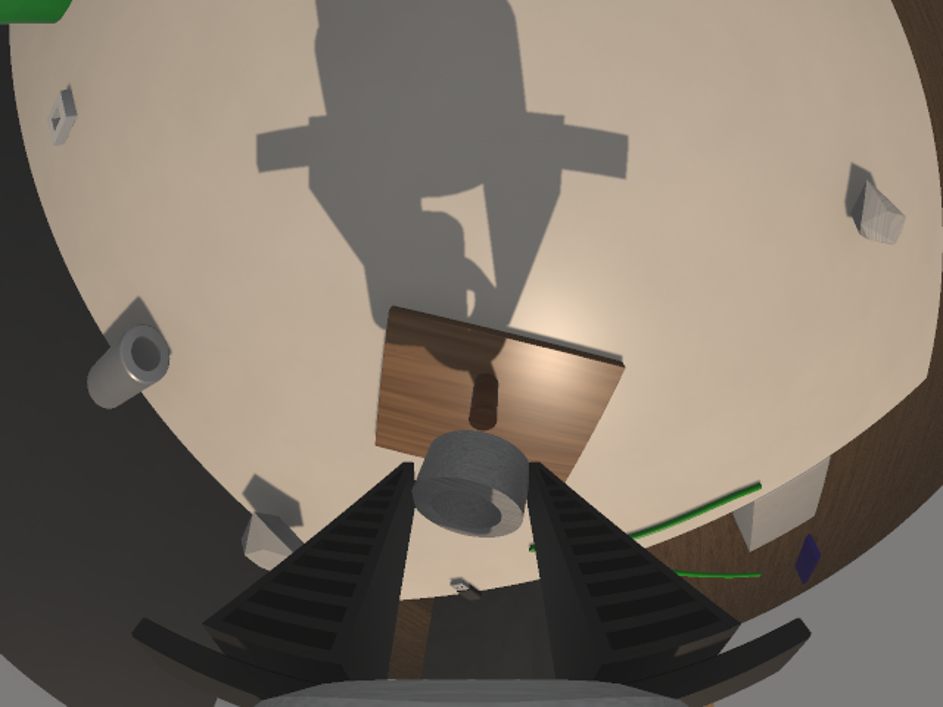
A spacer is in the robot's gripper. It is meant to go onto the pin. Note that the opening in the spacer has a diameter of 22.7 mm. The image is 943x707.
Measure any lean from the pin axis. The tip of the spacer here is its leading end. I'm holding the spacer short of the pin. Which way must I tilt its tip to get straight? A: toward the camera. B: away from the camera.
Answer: B

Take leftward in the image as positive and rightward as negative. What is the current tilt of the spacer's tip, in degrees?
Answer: -8°

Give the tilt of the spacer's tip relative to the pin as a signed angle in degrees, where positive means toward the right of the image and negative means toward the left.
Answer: +8°
